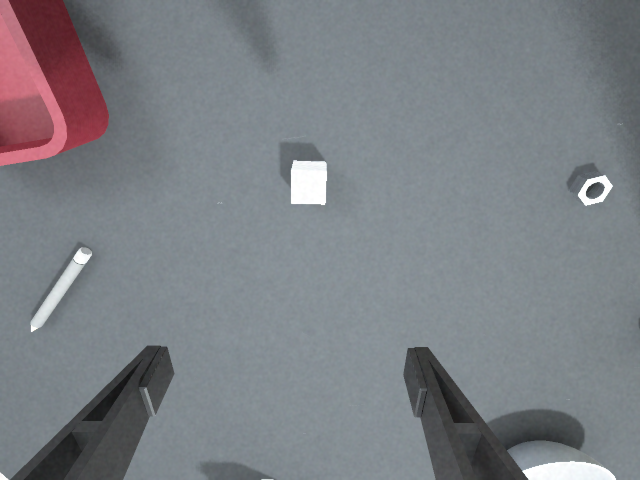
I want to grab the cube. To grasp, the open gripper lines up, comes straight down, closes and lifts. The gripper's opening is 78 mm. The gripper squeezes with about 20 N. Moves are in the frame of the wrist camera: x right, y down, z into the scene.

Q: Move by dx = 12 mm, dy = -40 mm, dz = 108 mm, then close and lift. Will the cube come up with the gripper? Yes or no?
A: No

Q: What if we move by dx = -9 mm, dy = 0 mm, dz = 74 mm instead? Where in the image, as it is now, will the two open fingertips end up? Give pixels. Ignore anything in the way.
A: (213, 313) and (356, 313)

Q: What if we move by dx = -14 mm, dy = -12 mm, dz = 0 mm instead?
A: (129, 322) and (362, 323)

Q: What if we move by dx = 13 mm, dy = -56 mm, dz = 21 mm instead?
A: (227, 198) and (425, 199)

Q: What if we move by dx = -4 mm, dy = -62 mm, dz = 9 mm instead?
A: (172, 179) and (389, 181)

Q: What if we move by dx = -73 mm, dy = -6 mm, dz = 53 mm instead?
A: (69, 309) and (229, 310)

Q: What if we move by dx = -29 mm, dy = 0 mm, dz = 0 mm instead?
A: (86, 359) and (319, 360)

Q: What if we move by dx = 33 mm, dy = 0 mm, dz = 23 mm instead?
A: (278, 340) and (473, 341)
